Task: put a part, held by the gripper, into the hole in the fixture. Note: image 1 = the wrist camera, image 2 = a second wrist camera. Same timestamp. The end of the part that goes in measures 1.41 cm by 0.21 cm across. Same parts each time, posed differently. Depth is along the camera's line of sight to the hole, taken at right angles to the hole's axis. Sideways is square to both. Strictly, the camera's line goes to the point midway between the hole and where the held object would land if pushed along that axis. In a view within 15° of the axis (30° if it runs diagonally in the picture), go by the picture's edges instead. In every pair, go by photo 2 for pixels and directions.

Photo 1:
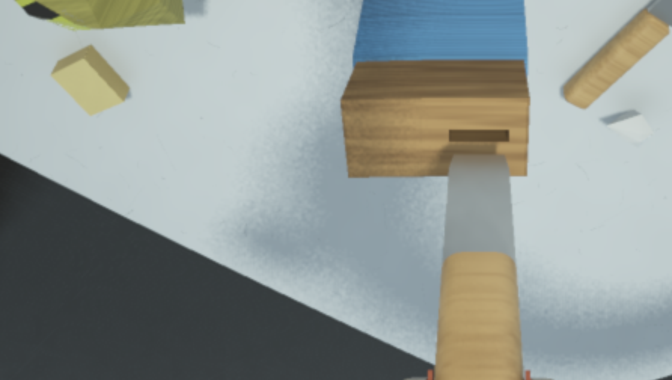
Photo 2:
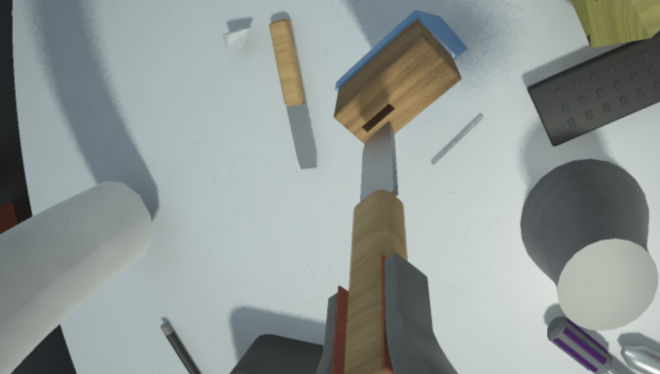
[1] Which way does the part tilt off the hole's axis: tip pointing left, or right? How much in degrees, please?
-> 0°

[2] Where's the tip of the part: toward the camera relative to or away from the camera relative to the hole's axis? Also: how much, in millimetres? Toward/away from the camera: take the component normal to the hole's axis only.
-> 0 mm
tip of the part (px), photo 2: (378, 131)
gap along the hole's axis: 11 mm

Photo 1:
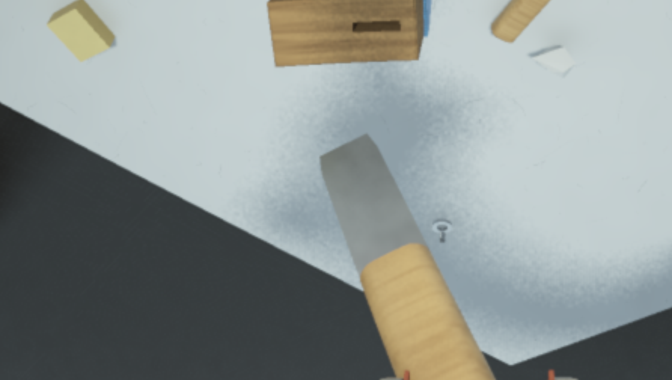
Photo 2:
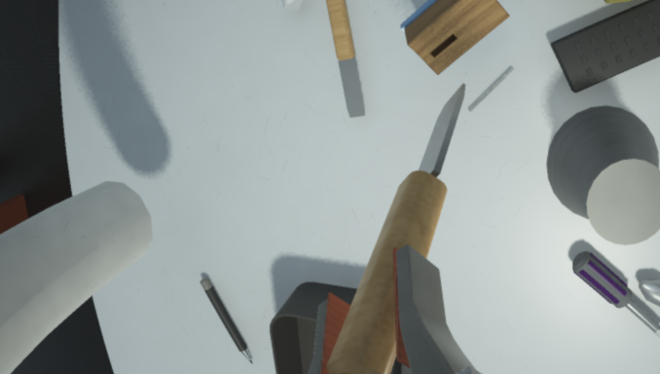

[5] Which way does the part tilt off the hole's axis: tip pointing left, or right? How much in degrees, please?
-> 21° right

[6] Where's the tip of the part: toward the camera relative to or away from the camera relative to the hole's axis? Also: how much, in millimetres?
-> 6 mm toward
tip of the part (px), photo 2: (454, 95)
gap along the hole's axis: 71 mm

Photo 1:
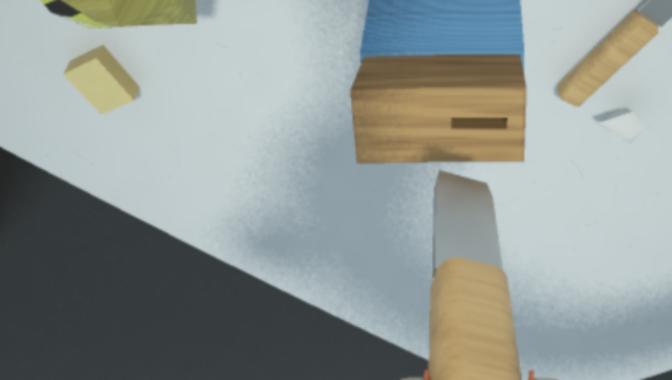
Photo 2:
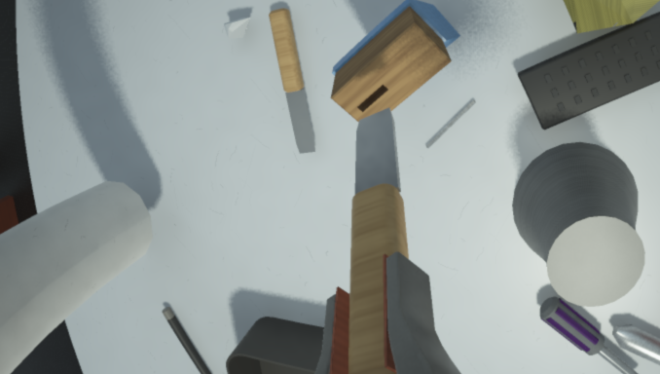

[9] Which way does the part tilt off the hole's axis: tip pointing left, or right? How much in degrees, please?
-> 1° left

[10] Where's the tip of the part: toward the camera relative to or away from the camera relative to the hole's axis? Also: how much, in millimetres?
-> 5 mm toward
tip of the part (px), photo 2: (374, 114)
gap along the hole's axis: 26 mm

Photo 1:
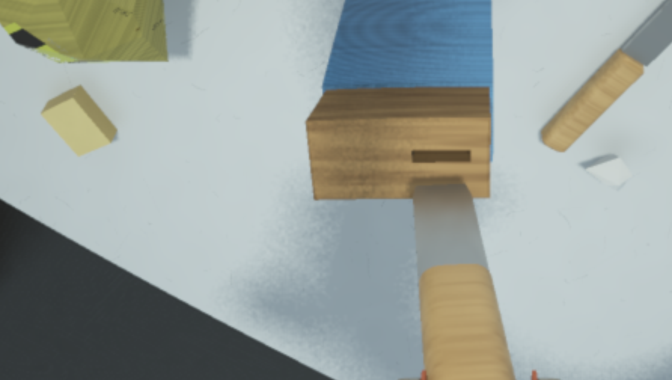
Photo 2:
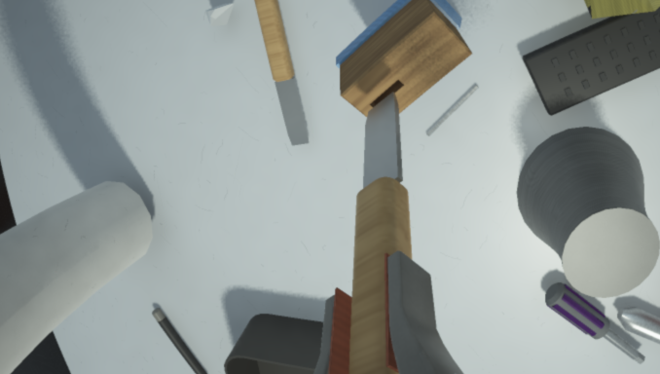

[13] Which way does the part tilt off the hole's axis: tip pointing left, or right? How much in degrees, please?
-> 5° right

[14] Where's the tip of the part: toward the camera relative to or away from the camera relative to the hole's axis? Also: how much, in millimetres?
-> 3 mm toward
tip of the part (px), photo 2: (381, 102)
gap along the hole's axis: 11 mm
